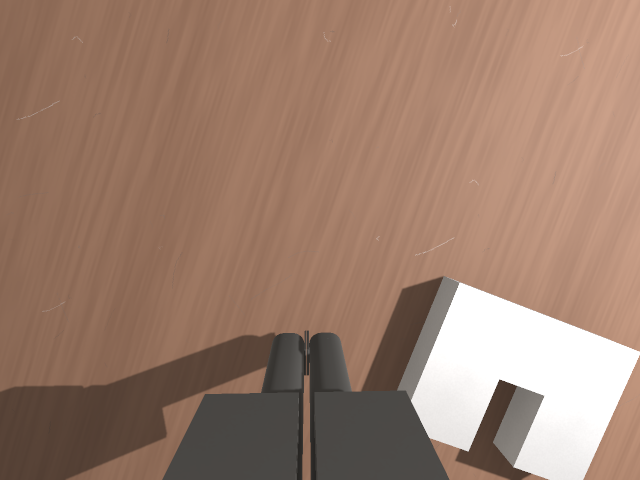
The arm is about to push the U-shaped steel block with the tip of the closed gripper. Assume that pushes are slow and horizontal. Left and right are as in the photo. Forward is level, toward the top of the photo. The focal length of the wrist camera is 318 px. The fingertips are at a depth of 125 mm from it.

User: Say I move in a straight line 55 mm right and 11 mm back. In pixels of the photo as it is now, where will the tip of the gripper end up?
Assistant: (444, 366)

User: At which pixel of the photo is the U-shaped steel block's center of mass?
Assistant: (511, 375)

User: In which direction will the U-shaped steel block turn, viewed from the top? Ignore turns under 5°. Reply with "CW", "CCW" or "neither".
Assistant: neither
